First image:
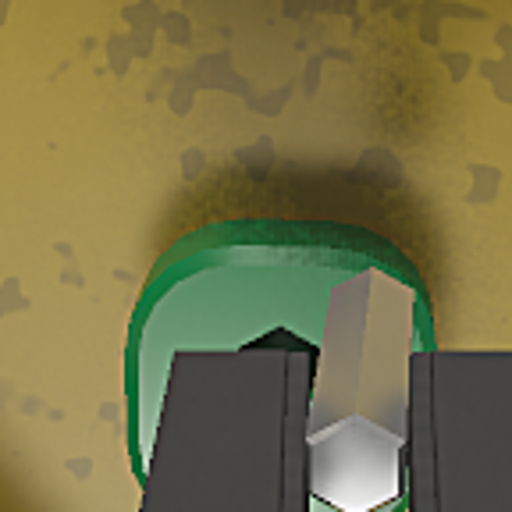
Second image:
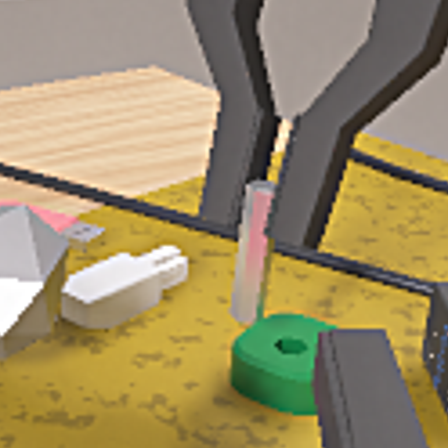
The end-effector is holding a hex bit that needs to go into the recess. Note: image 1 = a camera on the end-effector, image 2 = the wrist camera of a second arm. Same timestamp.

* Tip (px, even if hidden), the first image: (372, 310)
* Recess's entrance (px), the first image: (280, 371)
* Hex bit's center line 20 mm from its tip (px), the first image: (363, 390)
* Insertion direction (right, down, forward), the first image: [0.00, -0.31, 0.95]
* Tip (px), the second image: (246, 317)
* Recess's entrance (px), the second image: (290, 346)
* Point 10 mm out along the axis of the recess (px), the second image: (294, 312)
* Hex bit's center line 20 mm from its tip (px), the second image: (256, 246)
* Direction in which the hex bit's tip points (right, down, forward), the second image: [-0.08, 0.87, 0.48]
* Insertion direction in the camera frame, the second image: [-0.02, 0.87, 0.48]
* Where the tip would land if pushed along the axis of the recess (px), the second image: (243, 349)
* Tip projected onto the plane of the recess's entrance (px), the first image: (371, 281)

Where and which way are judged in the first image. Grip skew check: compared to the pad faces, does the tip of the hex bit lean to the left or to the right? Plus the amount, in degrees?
Right, 2 degrees

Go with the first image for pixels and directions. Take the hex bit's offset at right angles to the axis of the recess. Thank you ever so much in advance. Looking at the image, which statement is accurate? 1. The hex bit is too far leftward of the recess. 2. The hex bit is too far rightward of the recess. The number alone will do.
2

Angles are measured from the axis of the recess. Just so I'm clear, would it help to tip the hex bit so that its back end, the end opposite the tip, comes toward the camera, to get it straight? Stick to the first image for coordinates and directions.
Yes

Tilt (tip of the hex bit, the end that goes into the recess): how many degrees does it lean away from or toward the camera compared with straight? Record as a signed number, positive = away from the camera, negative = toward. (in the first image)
-2°

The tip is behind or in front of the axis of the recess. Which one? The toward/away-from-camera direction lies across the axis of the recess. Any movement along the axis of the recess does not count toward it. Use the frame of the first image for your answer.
In front

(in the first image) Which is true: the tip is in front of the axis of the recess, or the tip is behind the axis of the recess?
In front

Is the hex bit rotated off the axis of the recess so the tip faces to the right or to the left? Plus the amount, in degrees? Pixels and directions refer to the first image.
Right, 2 degrees

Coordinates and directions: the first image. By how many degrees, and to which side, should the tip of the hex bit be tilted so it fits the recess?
2° to the left
